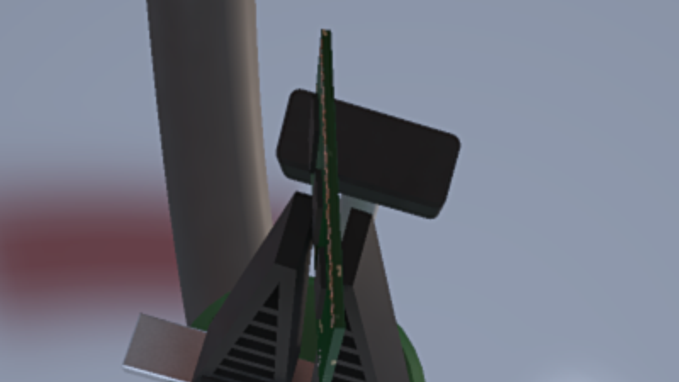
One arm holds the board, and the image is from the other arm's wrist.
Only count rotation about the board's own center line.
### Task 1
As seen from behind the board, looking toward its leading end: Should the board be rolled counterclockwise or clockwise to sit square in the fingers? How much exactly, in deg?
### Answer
17° counterclockwise

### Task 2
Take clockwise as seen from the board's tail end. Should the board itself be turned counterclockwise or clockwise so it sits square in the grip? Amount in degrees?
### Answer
17° counterclockwise
